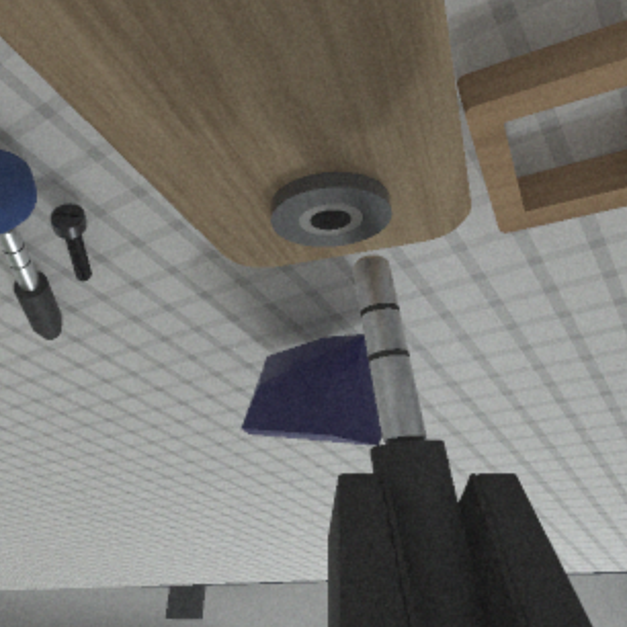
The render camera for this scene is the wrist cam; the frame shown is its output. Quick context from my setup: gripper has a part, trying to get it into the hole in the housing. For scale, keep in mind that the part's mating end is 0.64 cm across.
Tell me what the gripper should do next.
Swing the part's back end 4° left, pivoting on its leading end. Shift the part 5.8 mm left and 10.2 mm closer to the camera. Then slide it straight in.

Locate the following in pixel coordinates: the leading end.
(369, 260)

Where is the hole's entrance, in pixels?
(330, 219)

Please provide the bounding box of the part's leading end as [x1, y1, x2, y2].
[357, 254, 382, 266]

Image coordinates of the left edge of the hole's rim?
(310, 221)

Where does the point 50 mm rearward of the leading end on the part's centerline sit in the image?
(438, 610)

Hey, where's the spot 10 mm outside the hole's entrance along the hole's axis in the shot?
(335, 276)

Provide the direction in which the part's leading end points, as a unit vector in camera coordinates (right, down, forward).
[-0.07, -0.87, 0.50]

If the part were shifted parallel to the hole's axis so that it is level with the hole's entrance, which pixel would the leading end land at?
(368, 245)

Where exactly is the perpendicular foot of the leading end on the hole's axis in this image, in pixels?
(332, 236)
